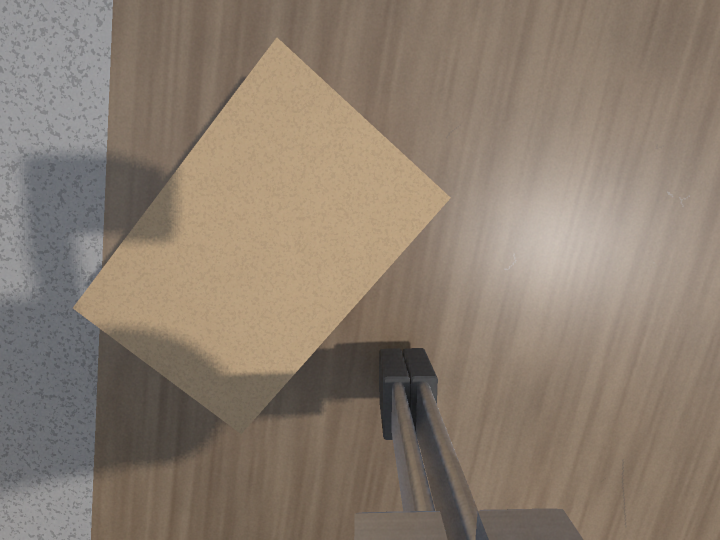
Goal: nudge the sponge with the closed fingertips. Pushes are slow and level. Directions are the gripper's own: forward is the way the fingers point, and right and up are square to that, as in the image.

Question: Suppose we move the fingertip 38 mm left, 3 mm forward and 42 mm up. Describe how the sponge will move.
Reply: It slides along with almost no turn.
